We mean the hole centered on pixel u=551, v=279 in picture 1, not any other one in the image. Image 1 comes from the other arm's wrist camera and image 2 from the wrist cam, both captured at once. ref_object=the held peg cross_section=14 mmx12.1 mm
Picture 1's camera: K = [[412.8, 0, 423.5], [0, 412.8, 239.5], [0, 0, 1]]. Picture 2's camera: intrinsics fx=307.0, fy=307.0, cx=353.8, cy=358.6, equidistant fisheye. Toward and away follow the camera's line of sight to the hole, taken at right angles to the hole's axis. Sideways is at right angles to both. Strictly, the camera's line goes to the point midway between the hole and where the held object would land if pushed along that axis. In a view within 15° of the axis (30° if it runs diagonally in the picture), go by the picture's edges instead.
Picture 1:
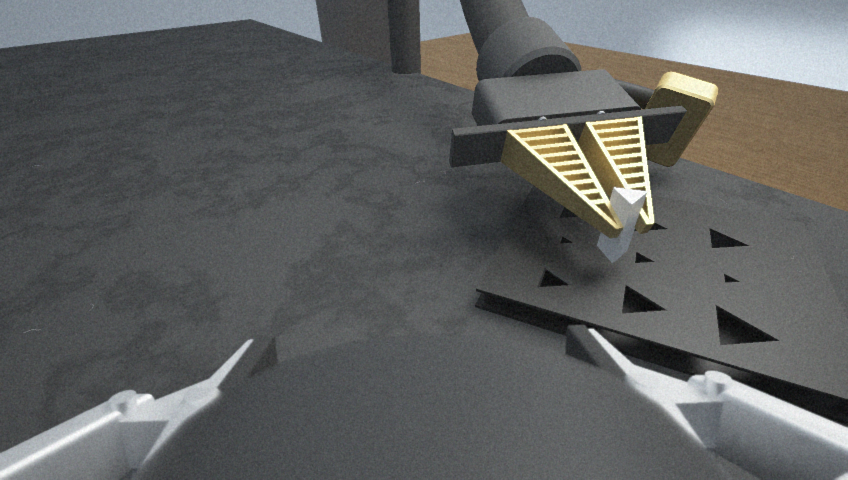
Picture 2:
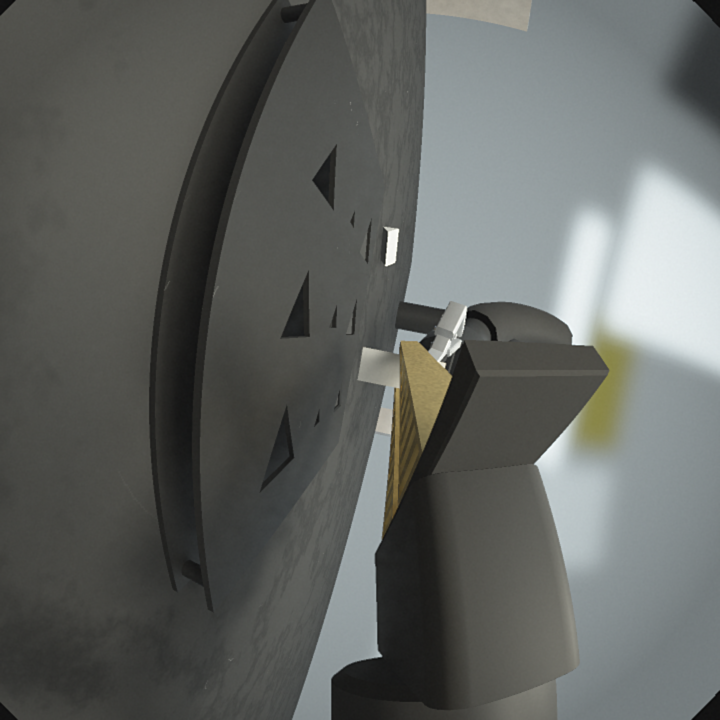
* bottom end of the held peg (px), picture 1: (612, 253)
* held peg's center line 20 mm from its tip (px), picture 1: (622, 219)
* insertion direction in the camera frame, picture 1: [0.02, 0.81, 0.59]
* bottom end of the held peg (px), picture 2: (361, 361)
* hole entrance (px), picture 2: (338, 400)
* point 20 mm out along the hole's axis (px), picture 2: (378, 408)
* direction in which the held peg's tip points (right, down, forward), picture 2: [-0.97, -0.19, 0.12]
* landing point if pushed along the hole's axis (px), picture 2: (337, 356)
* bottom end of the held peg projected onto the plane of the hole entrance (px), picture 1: (607, 269)

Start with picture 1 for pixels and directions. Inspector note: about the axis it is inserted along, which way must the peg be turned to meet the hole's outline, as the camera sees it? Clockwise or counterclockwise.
clockwise

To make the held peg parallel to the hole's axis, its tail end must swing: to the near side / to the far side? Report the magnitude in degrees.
3 degrees to the far side

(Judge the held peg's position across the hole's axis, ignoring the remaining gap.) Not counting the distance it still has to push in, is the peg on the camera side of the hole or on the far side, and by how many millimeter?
On the far side, 18.4 mm.
